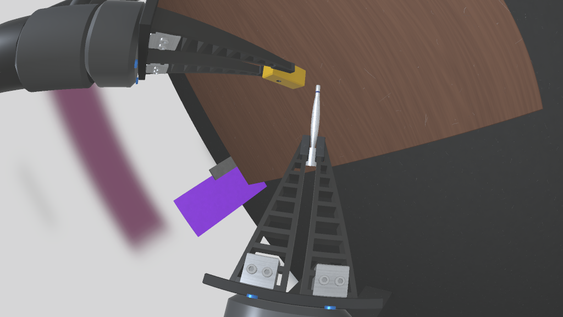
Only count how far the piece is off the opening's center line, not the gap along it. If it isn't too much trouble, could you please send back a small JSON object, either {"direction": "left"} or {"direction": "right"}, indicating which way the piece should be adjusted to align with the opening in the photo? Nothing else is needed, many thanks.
{"direction": "left"}
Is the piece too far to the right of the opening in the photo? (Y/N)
Y
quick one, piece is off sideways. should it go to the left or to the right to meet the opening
to the left
